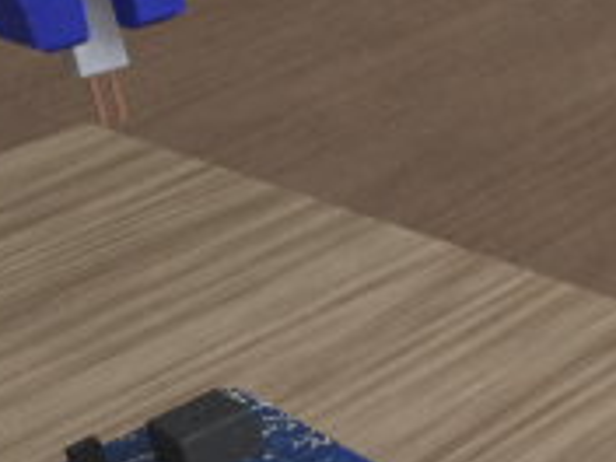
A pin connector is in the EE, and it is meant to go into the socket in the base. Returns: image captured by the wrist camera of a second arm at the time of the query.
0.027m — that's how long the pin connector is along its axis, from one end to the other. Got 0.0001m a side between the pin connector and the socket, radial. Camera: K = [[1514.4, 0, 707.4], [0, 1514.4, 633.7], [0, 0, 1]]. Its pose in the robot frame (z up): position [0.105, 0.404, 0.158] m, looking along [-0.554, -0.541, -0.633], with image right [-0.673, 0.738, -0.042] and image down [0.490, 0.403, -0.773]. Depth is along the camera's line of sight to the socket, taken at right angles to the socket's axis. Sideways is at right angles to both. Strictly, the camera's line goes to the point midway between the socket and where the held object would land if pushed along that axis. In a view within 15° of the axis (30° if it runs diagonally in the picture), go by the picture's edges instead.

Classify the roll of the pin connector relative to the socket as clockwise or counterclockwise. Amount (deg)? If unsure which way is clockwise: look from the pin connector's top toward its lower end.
Unclear from this view: probably between 10 degrees clockwise and 47 degrees counterclockwise. I'd look again from closer, or from another side.
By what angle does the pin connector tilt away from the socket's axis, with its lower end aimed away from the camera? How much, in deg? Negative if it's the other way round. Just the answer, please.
-3
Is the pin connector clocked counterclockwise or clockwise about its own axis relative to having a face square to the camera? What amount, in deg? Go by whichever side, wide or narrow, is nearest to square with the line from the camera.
Hard to tell from this view: somewhere between 24 degrees clockwise and 33 degrees counterclockwise. A closer look or another angle would help.
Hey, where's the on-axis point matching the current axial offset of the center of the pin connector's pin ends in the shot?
(113, 123)
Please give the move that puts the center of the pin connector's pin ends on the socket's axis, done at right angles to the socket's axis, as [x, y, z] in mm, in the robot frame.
[0.3, 0.5, 0.0]
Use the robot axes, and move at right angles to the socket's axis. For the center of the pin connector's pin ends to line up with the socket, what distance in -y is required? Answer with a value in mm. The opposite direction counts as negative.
0
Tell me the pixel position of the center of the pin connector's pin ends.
(113, 121)
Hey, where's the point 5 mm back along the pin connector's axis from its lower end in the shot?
(101, 79)
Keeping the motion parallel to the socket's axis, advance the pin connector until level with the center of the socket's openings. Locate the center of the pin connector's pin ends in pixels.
(198, 411)
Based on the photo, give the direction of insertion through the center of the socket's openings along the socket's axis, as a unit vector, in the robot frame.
[0.00, 0.00, -1.00]
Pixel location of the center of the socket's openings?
(198, 413)
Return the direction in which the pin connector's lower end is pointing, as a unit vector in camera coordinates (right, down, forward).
[0.06, 0.80, 0.60]
